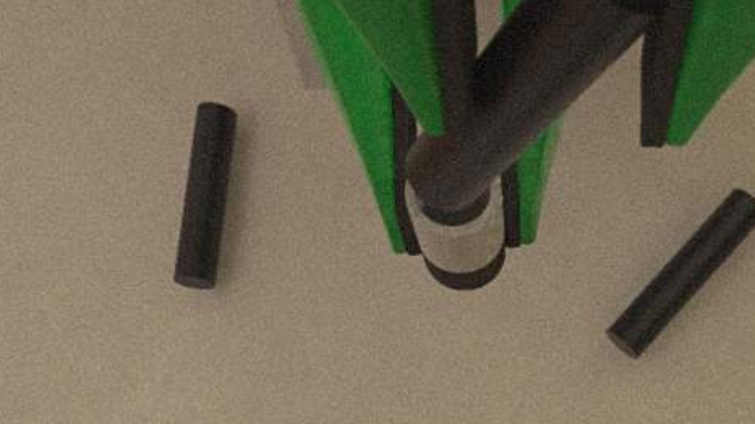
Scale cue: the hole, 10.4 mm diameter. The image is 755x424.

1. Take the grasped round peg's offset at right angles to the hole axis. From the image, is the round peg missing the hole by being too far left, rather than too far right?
Yes
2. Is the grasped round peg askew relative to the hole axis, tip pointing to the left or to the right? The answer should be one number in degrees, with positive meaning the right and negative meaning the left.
-24
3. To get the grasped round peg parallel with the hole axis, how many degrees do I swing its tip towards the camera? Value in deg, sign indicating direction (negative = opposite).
+7
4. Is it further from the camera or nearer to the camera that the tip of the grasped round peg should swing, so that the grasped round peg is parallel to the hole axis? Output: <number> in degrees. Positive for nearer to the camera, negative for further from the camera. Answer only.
+7
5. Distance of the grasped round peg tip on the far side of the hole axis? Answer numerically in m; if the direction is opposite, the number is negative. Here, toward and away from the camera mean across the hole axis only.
-0.0015
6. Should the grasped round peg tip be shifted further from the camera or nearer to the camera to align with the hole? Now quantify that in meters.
0.0015 m further
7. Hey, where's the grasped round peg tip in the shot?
[444, 172]
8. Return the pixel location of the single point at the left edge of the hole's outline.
[415, 197]
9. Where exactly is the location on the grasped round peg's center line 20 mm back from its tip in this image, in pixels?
[506, 101]
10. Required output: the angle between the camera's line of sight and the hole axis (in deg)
25
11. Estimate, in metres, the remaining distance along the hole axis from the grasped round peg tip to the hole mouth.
0.0087 m
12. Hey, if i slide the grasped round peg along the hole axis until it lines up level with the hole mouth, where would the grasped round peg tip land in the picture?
[450, 201]
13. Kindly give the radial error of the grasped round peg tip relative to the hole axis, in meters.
0.0016
